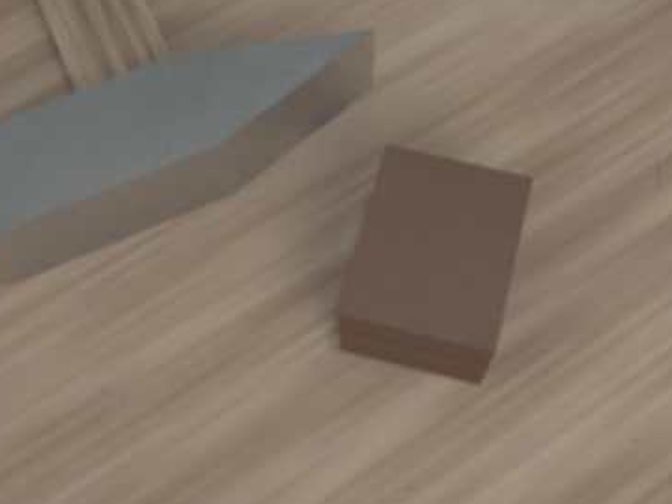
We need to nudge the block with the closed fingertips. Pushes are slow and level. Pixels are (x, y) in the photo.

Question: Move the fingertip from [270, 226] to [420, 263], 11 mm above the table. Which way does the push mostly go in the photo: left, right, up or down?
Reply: right

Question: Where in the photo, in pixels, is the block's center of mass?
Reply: [433, 266]

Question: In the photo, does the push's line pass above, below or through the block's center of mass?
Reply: Through it

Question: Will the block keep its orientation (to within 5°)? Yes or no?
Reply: Yes
